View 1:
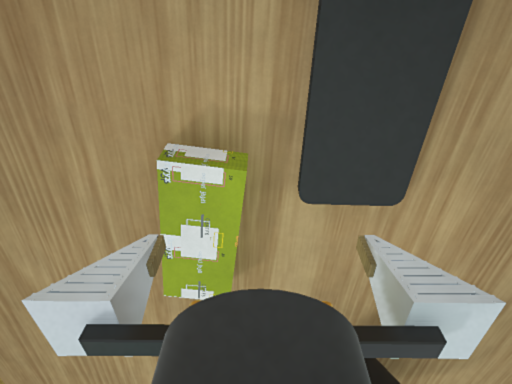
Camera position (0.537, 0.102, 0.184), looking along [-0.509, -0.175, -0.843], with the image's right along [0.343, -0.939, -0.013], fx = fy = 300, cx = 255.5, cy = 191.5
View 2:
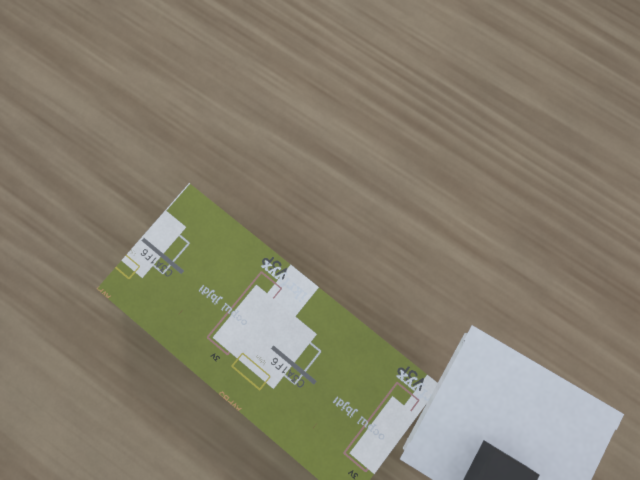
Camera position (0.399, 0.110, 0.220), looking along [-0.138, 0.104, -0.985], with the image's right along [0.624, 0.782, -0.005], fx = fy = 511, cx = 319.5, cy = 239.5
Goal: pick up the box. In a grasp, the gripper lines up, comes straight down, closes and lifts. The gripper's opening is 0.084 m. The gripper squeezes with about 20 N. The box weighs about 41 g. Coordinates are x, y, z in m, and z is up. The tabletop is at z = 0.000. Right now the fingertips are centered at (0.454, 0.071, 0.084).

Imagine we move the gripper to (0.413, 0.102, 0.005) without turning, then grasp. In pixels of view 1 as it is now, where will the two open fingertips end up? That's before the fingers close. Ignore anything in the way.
(140, 194) and (258, 194)

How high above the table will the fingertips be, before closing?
0.005 m

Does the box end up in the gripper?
Yes.
